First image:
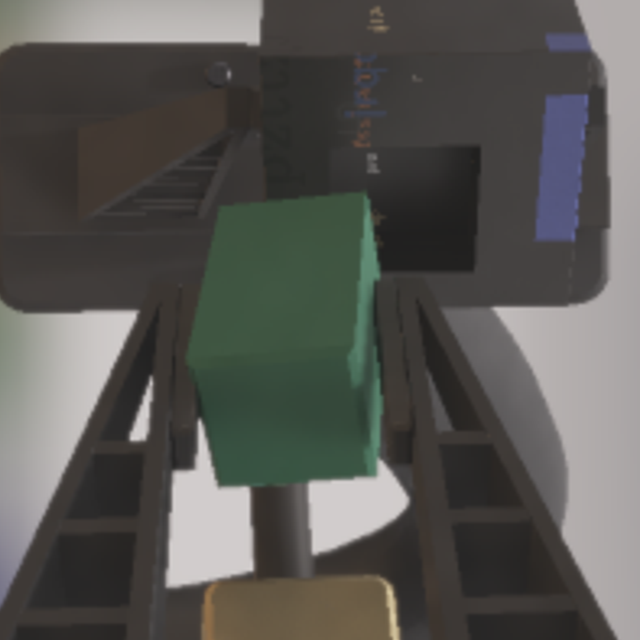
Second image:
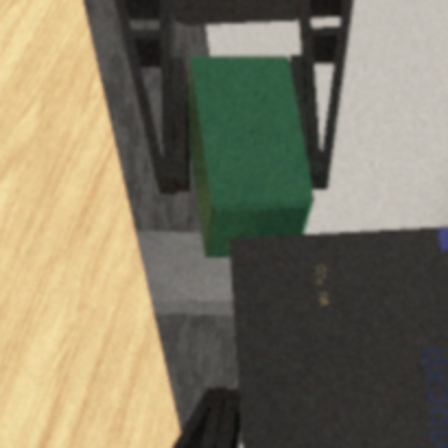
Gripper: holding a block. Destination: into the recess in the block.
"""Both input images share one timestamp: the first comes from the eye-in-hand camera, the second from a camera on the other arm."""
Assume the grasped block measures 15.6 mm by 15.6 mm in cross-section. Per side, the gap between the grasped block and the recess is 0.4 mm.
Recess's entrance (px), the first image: [404, 211]
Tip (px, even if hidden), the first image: [304, 257]
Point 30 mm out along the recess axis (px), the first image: [421, 377]
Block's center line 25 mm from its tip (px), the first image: [286, 401]
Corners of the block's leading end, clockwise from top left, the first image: [228, 208], [360, 194], [378, 305], [251, 317]
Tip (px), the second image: [258, 233]
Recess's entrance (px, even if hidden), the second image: [332, 274]
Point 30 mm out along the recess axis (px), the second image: [316, 113]
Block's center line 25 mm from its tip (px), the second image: [237, 101]
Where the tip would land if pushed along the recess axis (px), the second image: [261, 276]
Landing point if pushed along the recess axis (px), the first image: [304, 220]

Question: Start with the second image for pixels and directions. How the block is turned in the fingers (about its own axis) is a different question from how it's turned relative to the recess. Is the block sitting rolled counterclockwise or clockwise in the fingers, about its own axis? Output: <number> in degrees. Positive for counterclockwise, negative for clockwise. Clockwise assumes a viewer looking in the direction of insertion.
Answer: 8.1

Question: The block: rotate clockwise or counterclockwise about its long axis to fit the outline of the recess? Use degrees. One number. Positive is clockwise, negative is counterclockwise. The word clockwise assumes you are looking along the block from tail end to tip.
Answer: 8.1

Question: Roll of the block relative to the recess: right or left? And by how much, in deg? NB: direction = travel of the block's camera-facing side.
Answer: Right, 8.1 degrees

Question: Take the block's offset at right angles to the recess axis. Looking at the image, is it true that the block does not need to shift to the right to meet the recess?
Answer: No

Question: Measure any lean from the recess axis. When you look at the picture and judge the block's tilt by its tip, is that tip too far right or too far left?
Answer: The tip is too far right.

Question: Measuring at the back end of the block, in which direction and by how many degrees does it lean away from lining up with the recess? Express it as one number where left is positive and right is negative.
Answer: +4.2°

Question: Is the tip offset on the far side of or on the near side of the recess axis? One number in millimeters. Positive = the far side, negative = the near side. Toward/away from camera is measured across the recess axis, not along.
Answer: -2

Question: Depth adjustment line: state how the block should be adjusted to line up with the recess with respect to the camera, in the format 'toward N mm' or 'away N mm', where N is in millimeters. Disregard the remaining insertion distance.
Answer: away 2 mm
